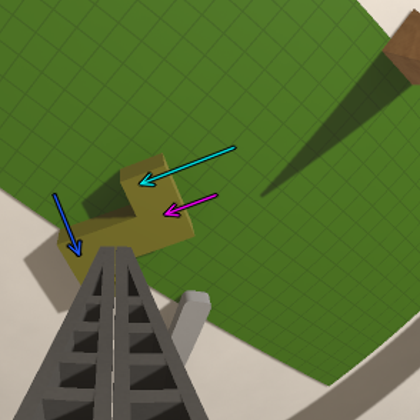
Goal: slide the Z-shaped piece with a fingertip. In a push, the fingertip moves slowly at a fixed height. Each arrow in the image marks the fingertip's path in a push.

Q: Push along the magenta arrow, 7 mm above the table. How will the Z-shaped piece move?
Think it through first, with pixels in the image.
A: The push goes from (216, 195) to (165, 214).
In the image, it goes mostly left.
The center of mass is at (125, 233).
The push's line passes through the center of mass.
Pushing left, through the center of mass, slides it with almost no turn.
Answer: It slides along with almost no turn.
